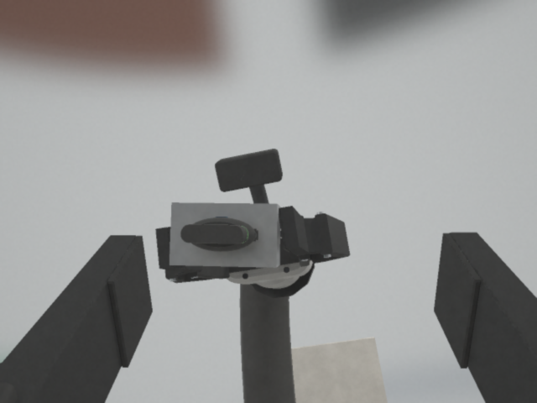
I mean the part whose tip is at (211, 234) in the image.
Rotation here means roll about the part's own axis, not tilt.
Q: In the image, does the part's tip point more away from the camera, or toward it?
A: Toward

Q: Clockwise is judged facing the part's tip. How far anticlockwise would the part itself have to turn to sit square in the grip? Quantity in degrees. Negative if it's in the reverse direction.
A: 10
